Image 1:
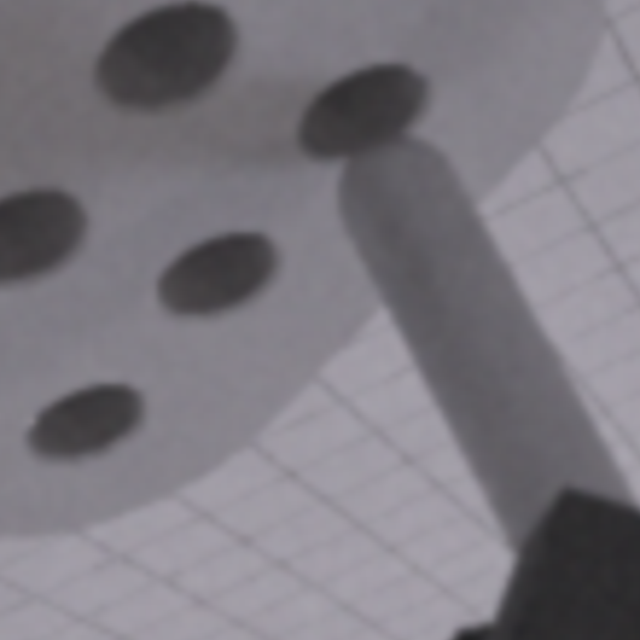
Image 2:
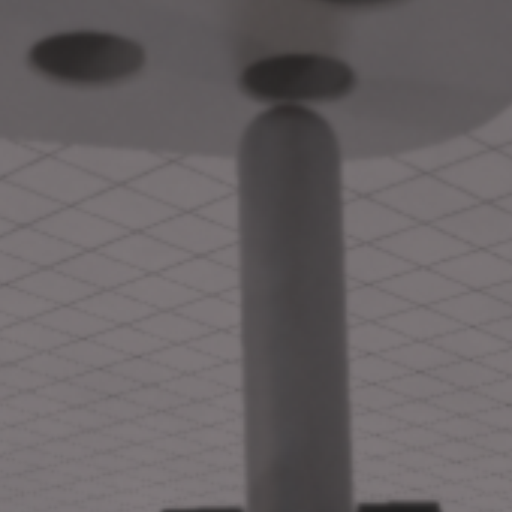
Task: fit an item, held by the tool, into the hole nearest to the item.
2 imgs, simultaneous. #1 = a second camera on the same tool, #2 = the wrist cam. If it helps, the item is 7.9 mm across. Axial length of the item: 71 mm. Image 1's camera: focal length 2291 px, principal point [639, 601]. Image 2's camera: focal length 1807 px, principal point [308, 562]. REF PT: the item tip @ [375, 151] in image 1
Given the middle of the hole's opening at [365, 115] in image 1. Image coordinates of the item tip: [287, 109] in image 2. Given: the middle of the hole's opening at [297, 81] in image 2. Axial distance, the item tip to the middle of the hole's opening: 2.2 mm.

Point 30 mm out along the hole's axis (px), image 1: [570, 498]
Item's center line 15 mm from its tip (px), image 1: [474, 337]
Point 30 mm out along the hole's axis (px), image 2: [310, 465]
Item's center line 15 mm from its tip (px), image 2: [293, 299]
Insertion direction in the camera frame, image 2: [-0.03, -0.98, 0.17]
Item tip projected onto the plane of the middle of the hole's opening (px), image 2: [286, 82]
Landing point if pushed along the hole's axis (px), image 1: [361, 125]
